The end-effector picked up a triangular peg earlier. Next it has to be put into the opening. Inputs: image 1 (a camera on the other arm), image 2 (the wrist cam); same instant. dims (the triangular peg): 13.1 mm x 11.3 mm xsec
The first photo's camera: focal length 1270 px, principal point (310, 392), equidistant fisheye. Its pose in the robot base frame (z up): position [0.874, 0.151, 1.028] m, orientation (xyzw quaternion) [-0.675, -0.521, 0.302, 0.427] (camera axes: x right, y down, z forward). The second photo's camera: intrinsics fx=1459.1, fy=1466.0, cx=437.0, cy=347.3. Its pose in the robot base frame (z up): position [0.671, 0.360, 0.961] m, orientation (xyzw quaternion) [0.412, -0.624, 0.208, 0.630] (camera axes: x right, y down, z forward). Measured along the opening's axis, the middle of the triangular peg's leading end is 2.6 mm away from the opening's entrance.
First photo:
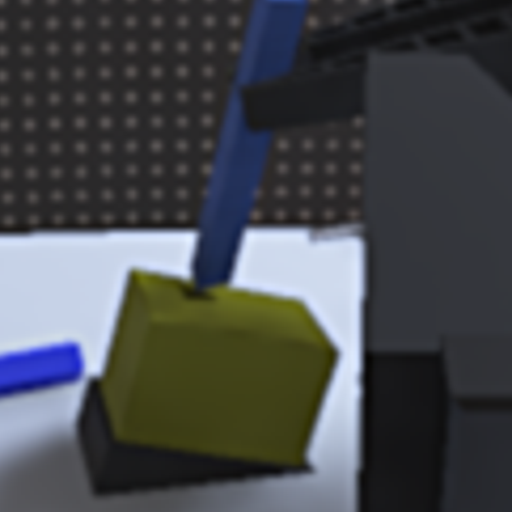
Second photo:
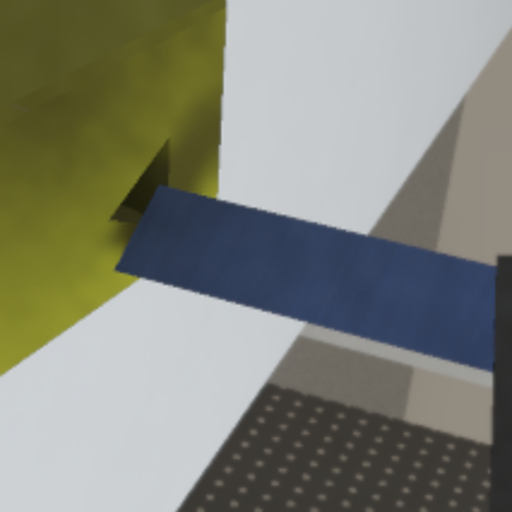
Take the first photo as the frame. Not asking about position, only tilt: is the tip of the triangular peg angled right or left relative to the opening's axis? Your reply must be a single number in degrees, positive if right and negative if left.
2.0

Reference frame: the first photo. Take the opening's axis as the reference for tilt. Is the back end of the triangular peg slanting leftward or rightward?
It slants leftward.

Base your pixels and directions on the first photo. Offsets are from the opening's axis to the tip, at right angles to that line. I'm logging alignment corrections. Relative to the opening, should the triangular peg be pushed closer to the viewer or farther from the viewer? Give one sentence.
It should be pushed closer to the viewer.

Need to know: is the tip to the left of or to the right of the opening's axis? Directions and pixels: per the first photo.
Right

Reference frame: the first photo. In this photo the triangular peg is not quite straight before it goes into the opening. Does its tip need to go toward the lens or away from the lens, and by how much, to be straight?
Toward the lens, 9.7°

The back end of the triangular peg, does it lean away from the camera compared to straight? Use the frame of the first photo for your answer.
No
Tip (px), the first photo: (205, 280)
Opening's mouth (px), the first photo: (195, 293)
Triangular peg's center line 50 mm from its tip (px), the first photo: (248, 112)
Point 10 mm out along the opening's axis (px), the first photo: (205, 259)
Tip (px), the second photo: (148, 242)
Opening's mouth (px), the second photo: (149, 194)
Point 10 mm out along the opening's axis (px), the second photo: (211, 223)
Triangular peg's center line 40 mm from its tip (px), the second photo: (429, 315)
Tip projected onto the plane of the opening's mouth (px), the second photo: (132, 235)
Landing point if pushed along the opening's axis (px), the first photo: (203, 289)
